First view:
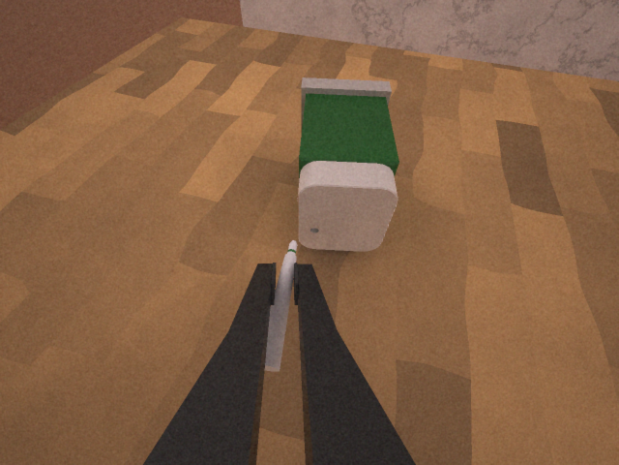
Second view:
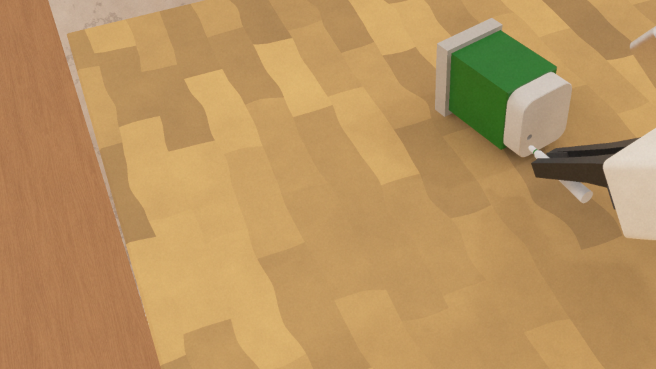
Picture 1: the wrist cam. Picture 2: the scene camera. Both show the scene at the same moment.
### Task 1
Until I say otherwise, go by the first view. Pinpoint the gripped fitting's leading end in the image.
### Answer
(294, 241)

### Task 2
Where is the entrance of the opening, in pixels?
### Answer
(314, 230)

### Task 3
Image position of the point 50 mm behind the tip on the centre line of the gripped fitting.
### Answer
(271, 345)

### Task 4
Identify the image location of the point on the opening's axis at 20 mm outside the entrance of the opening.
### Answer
(312, 263)

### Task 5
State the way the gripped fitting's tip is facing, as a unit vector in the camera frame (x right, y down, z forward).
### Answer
[0.14, -0.80, 0.59]

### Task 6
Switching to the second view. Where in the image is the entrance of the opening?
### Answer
(529, 137)

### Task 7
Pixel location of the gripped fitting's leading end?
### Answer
(529, 146)

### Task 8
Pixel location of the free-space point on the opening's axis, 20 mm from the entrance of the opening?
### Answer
(549, 152)

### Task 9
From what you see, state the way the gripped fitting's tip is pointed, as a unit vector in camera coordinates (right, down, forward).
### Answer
[-0.49, -0.58, 0.65]

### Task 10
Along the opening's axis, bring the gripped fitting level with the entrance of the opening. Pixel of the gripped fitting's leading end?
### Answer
(519, 139)

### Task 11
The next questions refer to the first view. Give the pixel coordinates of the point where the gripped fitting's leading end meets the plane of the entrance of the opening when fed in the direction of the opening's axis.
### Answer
(295, 225)

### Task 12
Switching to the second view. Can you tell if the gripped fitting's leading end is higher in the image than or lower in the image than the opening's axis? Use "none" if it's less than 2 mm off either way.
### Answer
lower

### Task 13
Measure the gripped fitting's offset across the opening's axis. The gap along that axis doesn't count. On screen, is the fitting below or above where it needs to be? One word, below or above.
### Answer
below

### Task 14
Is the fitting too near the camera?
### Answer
Yes

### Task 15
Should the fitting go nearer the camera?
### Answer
No

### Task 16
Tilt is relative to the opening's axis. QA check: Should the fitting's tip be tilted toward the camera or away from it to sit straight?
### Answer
The tip should be tilted 4° toward the camera.

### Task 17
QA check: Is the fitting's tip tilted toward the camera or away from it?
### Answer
The tip is tilted 4° away from the camera.
